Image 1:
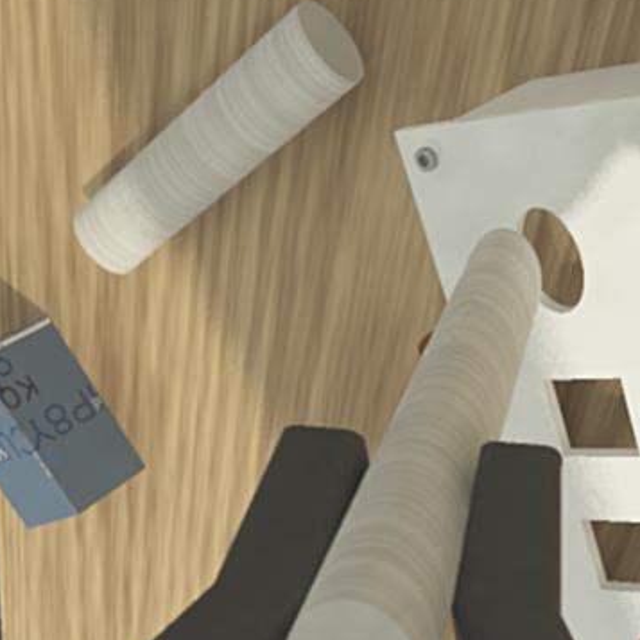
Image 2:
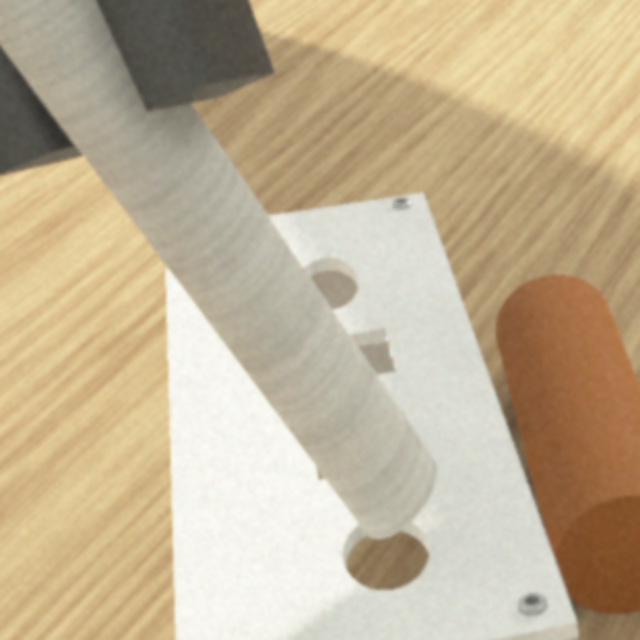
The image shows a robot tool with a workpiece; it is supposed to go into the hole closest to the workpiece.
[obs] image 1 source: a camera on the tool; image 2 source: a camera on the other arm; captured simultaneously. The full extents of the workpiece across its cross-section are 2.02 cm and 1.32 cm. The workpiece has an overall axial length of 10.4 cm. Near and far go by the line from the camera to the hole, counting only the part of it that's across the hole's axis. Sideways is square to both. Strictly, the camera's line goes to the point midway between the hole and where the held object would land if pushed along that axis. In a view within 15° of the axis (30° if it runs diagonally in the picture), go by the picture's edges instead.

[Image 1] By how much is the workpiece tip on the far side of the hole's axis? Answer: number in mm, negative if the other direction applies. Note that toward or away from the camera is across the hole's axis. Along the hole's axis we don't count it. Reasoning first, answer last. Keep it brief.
Image 1: leading end at [503, 283], hole at [549, 261]
Image 2: leading end at [398, 493], hole at [385, 551]
Let g be the gap along the axis, d the offset away from image 1's camera, and s the offset downward in image 1
s ≈ -2.0 mm
In image 1 it looks 8.6 mm out along the axis: 0.59 g + 0.81 d + 0.01 s = 8.6
In image 2 it looks 3.5 mm across the axis (right is positive): 0.87 d - 0.49 s = 3.5
Solving: g = 10.6 mm, d = 2.9 mm
So: 2.9
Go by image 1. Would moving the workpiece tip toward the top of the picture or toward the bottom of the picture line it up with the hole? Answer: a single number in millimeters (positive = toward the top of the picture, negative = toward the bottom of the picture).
-2.0
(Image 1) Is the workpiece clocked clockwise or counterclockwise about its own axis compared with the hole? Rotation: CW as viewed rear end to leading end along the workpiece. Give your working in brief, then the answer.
Across its leading end, its midline runs from [466, 280] to [541, 286]
Matched to the hole, that would run from [467, 290] to [540, 275]
So it's rolled about 17° clockwise
So: Clockwise
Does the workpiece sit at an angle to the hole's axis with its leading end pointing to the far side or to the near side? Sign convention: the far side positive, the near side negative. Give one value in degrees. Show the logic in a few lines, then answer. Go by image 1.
Leading end at [503, 283]
50 mm back along its center line: [453, 417]
If it were straight, that would be at [328, 422]
The difference has a component of 79.4 px to the near side
At about 5.07 px/mm, that's 79.4 / 5.07 = 15.7 mm
Its rear end leans asin(15.7 / 50) = 18° that way, so its leading end points to the far side
So: 18
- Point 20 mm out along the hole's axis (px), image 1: [494, 306]
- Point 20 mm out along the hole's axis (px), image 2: [366, 445]
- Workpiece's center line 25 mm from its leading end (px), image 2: [311, 371]
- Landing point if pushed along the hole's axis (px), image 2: [408, 548]
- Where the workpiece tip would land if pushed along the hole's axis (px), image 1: [532, 260]
